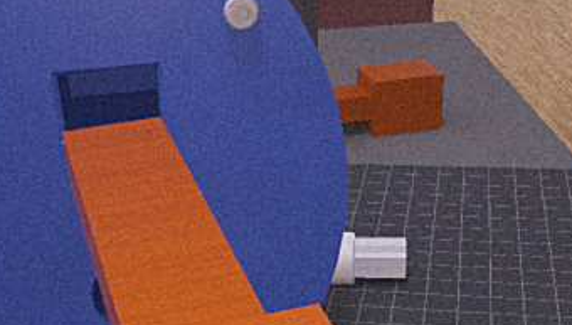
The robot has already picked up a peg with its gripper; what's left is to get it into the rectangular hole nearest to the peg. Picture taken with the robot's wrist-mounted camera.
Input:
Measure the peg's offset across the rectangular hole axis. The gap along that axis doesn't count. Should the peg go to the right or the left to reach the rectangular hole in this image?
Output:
The left

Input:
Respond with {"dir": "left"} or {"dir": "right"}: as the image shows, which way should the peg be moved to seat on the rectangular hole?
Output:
{"dir": "left"}

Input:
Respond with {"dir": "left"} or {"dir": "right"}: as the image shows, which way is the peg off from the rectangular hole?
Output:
{"dir": "right"}

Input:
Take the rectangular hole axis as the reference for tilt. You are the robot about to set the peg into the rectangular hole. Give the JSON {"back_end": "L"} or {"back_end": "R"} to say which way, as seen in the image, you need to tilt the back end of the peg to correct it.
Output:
{"back_end": "L"}

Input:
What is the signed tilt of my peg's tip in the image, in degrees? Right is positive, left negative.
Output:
-9°

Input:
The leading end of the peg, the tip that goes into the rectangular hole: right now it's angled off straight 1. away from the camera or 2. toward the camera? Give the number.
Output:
2

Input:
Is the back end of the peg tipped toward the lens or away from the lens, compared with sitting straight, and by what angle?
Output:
Away from the lens, 4°

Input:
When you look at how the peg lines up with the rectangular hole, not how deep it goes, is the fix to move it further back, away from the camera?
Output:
No
